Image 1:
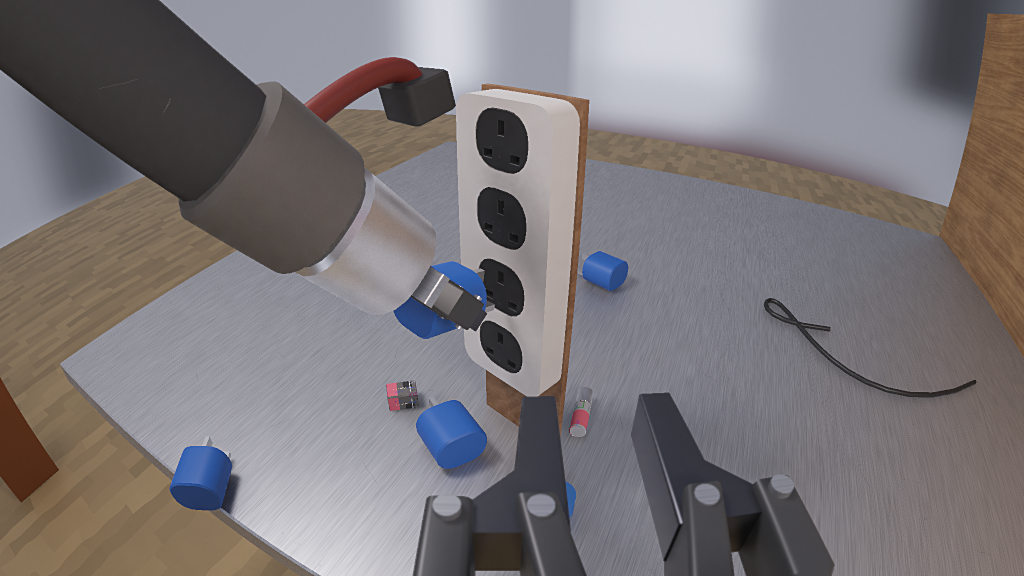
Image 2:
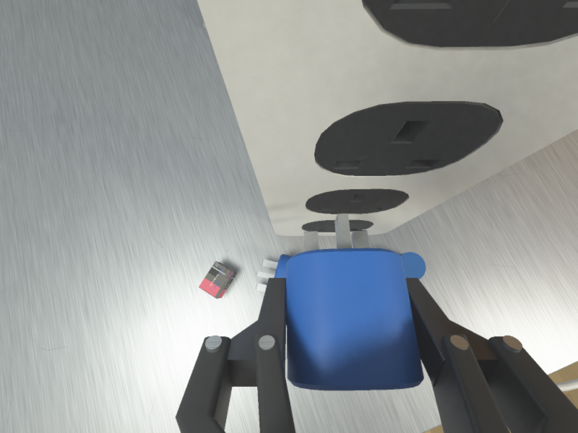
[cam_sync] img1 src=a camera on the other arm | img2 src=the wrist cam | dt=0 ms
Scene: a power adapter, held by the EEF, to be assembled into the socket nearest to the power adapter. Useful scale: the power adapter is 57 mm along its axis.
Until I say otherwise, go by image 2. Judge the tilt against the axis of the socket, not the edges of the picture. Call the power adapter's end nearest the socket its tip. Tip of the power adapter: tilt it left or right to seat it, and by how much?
Right by 2°

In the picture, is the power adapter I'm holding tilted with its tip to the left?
Yes

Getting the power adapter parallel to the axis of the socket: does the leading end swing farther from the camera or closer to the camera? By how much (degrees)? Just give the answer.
9° closer

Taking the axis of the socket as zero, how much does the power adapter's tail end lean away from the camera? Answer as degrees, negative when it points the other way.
-9

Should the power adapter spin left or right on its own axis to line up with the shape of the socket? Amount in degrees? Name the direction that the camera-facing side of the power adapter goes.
0°

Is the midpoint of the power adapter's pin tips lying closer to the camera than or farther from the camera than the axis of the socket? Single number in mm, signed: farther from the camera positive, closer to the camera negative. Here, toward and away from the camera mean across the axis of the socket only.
-3.8

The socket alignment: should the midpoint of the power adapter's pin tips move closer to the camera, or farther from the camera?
farther

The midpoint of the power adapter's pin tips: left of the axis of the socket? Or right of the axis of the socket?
left

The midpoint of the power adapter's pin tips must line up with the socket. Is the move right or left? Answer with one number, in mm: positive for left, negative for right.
-7.5
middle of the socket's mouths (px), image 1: (500, 287)
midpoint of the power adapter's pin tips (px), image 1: (481, 285)
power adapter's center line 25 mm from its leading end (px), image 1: (452, 294)
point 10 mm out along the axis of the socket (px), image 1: (489, 293)
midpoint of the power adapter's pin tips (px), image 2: (338, 223)
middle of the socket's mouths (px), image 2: (354, 203)
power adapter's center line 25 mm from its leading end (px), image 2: (343, 284)
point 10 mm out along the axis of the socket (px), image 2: (356, 226)
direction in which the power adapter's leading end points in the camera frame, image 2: [-0.02, -0.92, 0.40]
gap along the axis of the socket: 9.4 mm
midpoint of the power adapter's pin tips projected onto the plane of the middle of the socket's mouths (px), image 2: (336, 202)
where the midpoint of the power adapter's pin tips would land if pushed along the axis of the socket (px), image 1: (491, 280)
